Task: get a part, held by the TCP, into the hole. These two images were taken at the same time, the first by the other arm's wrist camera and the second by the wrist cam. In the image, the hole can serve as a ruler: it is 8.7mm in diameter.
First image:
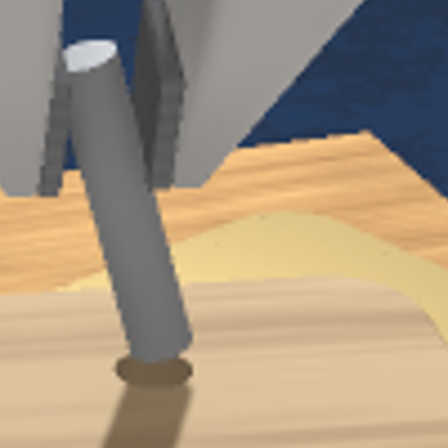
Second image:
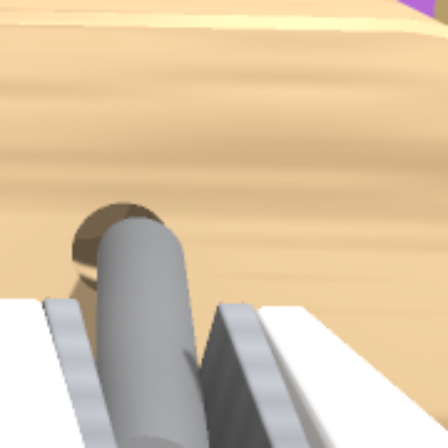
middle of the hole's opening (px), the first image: (153, 369)
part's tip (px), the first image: (161, 344)
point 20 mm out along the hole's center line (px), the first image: (159, 203)
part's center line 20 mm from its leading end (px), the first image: (118, 185)
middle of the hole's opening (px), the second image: (121, 250)
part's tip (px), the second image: (140, 257)
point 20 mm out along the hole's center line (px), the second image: (198, 366)
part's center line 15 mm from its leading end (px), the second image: (145, 337)
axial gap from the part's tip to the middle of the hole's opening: 0.0027 m
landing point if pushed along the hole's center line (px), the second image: (131, 244)
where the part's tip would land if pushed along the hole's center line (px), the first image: (160, 366)
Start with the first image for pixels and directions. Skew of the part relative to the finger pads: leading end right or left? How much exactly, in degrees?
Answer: 15 degrees right
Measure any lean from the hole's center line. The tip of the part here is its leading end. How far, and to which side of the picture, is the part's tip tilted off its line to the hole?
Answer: 15° to the right
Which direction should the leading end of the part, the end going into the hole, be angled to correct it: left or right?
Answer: left
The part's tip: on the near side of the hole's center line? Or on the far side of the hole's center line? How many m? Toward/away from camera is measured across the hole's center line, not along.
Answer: 0.0007 m to the far side
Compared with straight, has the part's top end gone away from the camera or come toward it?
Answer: Toward
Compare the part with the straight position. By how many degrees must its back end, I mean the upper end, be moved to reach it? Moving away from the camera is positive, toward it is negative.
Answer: +3°
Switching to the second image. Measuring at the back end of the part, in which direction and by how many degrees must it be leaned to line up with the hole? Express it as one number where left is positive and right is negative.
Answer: -15°
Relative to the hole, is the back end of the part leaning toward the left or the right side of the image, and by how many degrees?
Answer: Toward the left side, 15 degrees
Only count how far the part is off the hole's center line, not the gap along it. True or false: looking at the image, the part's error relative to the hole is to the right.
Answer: True
